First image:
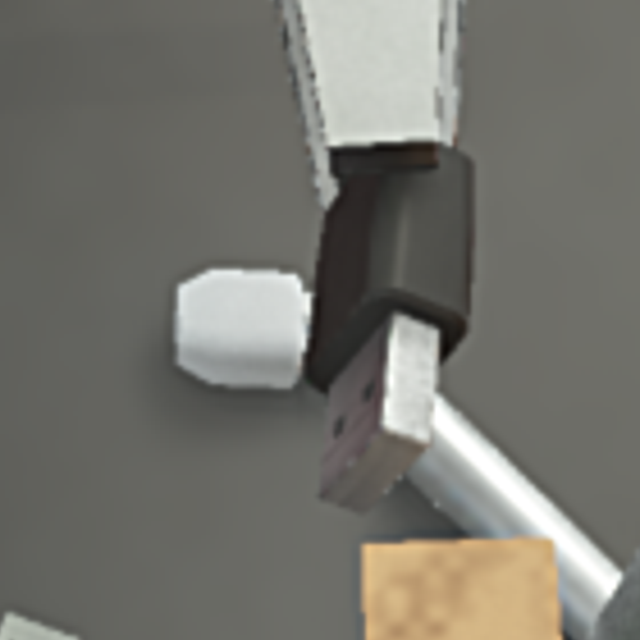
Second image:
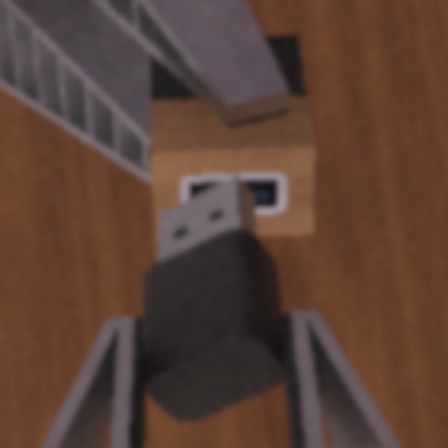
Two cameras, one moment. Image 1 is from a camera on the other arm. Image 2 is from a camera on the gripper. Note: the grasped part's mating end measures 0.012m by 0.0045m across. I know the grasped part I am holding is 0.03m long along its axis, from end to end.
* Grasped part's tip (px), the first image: (373, 473)
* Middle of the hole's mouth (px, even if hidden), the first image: (462, 616)
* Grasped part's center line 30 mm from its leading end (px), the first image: (398, 197)
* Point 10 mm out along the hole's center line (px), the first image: (457, 513)
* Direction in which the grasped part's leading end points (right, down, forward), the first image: [-0.06, 0.88, -0.48]
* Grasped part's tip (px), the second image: (206, 205)
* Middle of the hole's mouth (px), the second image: (233, 194)
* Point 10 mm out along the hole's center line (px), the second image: (236, 238)
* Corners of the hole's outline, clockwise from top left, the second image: (187, 181), (278, 178), (278, 207), (189, 210)
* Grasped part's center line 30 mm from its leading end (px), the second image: (215, 379)
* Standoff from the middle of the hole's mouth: 11.6 mm
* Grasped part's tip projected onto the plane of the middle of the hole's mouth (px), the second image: (203, 154)
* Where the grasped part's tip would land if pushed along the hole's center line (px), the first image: (375, 594)
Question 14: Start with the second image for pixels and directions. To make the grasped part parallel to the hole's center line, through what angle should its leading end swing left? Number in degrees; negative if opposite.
0
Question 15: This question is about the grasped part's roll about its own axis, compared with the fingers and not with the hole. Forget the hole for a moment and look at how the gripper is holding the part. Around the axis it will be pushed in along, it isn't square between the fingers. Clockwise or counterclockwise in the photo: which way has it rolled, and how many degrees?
counterclockwise, 30 degrees
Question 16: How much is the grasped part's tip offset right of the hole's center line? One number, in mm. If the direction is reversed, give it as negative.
-3.7
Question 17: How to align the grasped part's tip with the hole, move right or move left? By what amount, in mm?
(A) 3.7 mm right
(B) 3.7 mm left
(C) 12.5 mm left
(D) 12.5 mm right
A
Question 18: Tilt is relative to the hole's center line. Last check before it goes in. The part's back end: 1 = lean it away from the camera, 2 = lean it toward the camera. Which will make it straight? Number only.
2
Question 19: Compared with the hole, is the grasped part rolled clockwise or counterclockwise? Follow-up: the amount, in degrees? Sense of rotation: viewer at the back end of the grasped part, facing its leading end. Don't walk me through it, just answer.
Counterclockwise, 31 degrees
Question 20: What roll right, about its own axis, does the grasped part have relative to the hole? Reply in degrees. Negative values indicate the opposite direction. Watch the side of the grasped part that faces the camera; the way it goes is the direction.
-31
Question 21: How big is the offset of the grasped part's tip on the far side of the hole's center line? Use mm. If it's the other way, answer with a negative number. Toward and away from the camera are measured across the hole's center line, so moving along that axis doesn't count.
-6.8
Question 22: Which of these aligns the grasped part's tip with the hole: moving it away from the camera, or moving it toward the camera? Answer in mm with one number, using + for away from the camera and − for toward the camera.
+6.8
